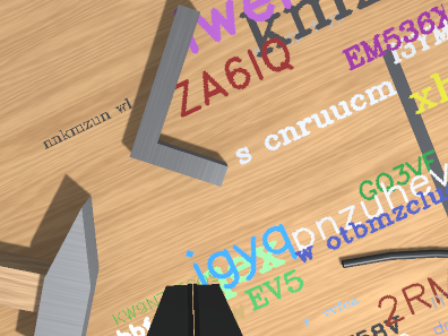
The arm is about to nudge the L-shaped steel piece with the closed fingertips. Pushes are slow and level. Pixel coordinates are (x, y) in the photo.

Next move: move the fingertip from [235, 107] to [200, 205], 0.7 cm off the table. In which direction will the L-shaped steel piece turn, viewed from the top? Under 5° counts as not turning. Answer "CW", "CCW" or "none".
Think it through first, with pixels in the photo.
In the photo, it goes mostly down.
The center of mass is at [172, 111].
The push's line passes right of the center of mass.
Pushing down, right of the center of mass, turns it clockwise.
Answer: CW
